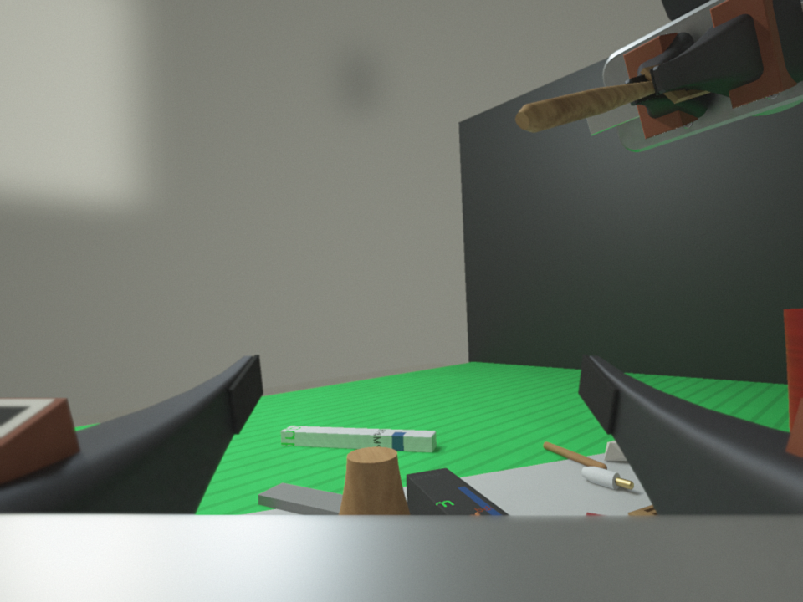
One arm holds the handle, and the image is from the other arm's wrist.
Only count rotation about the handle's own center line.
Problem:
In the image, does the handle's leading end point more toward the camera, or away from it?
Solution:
Toward
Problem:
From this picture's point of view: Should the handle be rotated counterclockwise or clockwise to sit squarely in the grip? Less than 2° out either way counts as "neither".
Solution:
Clockwise
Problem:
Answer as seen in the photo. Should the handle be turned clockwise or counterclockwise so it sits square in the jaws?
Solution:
Clockwise
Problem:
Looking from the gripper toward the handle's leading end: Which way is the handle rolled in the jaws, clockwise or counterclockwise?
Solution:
Clockwise
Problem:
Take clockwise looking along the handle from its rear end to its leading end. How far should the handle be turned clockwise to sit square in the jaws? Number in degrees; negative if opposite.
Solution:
-30.4
